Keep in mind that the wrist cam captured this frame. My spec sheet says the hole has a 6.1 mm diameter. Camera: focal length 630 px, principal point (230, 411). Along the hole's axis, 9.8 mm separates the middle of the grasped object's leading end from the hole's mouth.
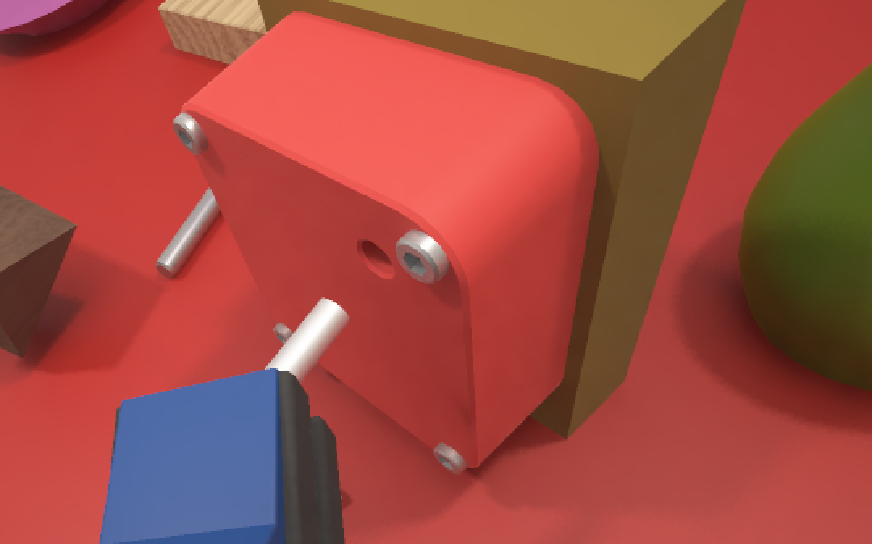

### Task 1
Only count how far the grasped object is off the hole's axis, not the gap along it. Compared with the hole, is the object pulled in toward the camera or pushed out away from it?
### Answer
Pulled in

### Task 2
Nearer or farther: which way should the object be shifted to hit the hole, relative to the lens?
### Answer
Farther

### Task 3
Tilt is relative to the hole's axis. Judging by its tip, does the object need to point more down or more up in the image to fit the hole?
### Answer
down

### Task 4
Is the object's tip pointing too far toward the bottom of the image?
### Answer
No

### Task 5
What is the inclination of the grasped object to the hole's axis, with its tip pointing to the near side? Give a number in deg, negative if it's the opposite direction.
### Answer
0

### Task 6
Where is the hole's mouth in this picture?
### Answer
(375, 259)

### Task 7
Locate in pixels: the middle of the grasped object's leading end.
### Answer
(335, 310)

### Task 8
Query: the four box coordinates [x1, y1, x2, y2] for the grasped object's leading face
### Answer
[320, 298, 349, 322]

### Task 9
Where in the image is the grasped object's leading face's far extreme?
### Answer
(330, 314)

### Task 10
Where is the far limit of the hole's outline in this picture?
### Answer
(368, 265)

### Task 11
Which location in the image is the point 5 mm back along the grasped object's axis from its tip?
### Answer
(312, 339)

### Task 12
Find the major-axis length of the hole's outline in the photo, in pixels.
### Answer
44 px

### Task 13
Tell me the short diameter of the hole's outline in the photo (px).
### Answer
19 px

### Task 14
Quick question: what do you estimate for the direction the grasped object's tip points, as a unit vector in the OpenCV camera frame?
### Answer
[0.62, -0.78, 0.10]

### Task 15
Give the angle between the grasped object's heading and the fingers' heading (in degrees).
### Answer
43 degrees

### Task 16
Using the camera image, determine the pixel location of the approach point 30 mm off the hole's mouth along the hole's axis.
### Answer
(217, 407)

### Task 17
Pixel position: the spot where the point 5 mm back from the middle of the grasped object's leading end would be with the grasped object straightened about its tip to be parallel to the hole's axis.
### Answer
(308, 335)

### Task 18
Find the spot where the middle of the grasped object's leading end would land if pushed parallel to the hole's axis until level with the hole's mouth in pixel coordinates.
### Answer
(386, 261)
